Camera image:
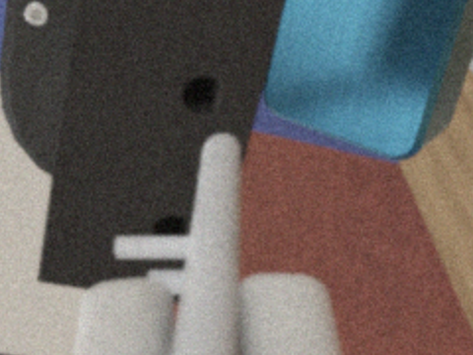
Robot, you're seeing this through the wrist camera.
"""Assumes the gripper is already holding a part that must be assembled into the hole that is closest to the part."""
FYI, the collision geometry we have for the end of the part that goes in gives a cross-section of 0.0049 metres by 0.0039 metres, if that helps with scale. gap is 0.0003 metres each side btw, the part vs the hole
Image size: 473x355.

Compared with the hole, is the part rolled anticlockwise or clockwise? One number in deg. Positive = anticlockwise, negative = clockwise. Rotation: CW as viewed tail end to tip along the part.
13

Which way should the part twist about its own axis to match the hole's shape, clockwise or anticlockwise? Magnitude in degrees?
13° clockwise

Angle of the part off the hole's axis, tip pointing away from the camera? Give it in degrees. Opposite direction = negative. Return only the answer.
12

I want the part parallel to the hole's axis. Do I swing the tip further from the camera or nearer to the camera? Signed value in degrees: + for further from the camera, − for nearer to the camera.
-12

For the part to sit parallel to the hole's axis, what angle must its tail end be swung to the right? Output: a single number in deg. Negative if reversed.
3

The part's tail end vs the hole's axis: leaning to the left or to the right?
left

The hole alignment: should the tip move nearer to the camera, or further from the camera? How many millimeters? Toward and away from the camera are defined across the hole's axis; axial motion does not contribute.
3.1 mm further

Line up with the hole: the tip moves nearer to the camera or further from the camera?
further

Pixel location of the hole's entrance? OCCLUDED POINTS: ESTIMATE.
[203, 97]

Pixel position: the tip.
[224, 155]

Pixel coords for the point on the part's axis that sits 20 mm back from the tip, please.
[218, 217]

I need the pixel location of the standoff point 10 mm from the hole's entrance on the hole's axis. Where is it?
[205, 131]

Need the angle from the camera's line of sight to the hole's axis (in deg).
25

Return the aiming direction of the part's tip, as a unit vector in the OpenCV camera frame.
[0.05, -0.34, 0.94]

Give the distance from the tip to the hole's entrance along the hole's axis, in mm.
22.0

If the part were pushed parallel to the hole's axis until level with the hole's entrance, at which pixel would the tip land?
[217, 73]
